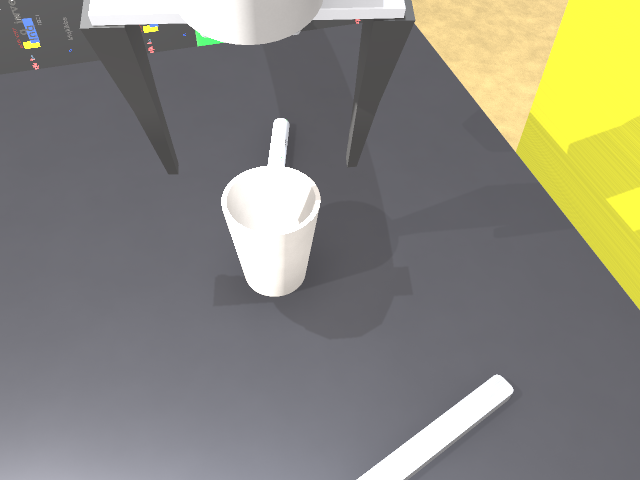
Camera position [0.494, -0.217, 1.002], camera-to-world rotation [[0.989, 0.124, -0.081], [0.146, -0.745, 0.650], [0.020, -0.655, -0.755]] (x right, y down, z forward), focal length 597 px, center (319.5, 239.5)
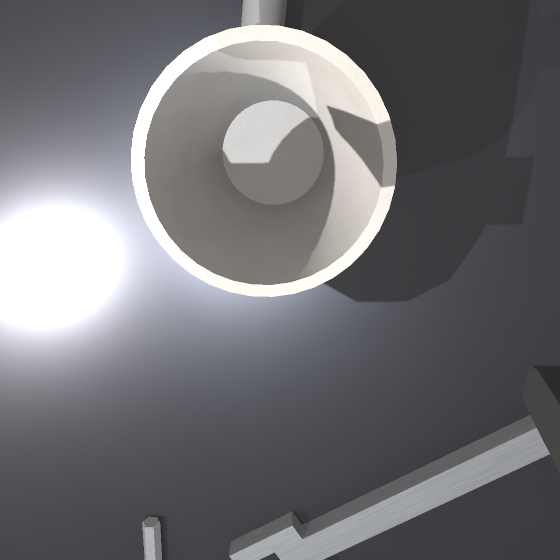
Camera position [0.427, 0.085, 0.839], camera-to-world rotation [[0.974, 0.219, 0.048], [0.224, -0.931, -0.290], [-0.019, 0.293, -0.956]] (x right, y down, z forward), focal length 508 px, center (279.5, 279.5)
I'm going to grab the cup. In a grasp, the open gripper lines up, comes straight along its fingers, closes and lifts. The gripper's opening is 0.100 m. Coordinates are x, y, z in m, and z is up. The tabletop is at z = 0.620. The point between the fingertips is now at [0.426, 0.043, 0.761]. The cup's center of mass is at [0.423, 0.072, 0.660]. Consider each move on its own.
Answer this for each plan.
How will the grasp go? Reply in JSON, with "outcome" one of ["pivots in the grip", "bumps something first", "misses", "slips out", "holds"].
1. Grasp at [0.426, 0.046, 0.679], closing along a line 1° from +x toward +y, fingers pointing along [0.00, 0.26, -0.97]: {"outcome": "slips out"}
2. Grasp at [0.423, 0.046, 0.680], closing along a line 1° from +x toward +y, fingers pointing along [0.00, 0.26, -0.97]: {"outcome": "slips out"}
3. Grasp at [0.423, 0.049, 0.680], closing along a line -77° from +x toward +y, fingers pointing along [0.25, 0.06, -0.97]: {"outcome": "bumps something first"}
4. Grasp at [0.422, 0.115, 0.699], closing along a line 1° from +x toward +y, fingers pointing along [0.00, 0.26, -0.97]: {"outcome": "misses"}
